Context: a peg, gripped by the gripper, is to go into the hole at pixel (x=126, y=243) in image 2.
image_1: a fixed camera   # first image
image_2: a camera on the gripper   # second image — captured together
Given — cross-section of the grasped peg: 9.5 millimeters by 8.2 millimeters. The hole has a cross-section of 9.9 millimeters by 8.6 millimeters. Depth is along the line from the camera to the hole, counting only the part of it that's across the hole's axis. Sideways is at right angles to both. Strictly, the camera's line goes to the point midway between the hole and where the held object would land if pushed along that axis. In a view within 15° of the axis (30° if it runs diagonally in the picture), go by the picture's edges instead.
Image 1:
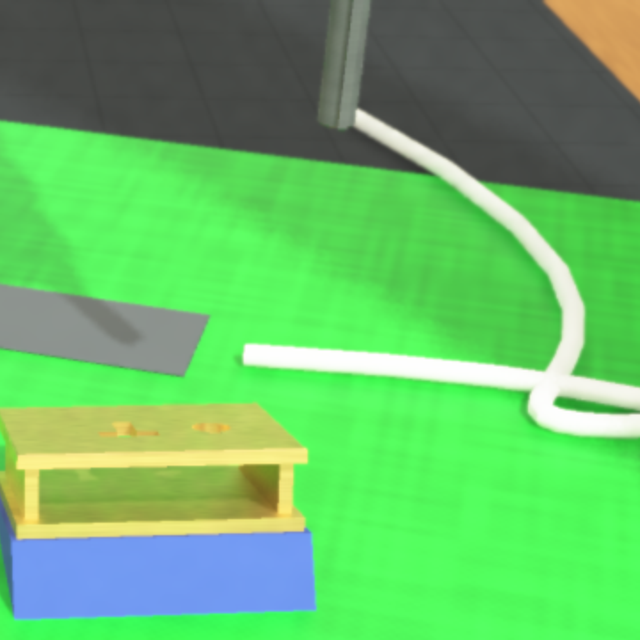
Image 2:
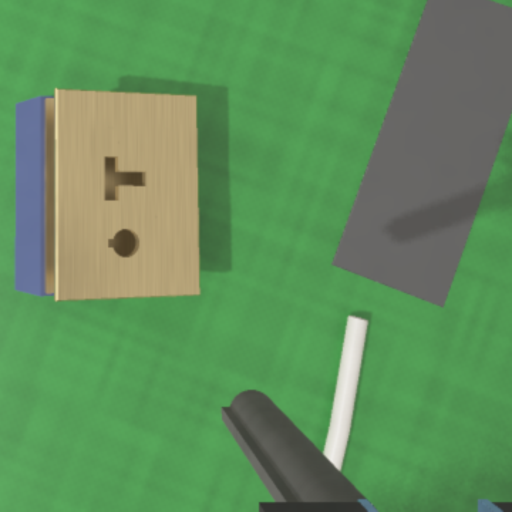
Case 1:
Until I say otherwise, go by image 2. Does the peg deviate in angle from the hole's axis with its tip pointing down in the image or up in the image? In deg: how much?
6° up
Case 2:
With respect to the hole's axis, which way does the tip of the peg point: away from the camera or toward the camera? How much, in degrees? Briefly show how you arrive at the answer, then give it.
Tip at (251,412)
20 mm back along its center line: (294,465)
If it were straight, that would be at (328,462)
The difference has a component of 27.8 px toward the camera
At about 6.1 px/mm, that's 27.8 / 6.1 = 4.6 mm
Its tail end leans asin(4.6 / 20) = 13° that way, so its tip points away from the camera
Answer: 13° away
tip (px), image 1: (336,123)
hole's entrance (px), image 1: (211,427)
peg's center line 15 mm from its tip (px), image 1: (344,55)
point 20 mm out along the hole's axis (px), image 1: (213,339)
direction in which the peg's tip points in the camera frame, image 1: [-0.04, 0.89, 0.46]
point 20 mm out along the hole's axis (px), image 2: (150,247)
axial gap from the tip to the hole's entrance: 67.5 mm
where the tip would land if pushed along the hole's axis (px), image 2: (126,329)
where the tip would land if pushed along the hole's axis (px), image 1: (323,425)
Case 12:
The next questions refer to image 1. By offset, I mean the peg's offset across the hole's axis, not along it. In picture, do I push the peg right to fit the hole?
No
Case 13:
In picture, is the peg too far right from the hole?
Yes
